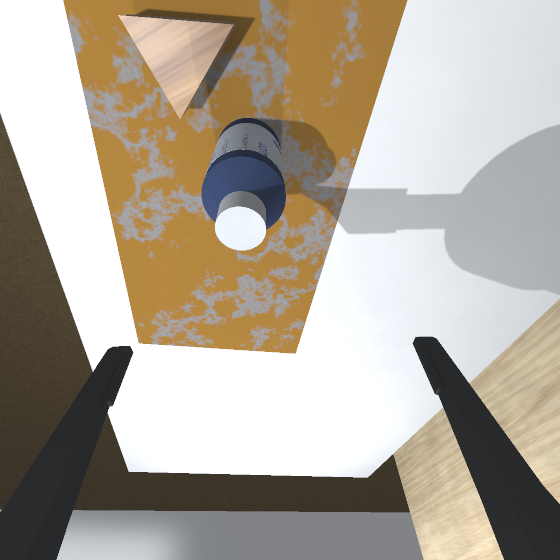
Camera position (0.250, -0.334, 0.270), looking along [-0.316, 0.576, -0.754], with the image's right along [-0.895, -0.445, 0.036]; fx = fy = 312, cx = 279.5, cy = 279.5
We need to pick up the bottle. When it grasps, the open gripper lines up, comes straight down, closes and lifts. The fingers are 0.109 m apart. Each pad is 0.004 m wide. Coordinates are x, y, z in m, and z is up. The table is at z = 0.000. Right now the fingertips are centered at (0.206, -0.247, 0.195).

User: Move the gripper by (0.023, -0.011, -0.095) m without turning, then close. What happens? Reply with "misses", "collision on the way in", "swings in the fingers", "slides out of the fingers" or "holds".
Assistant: slides out of the fingers
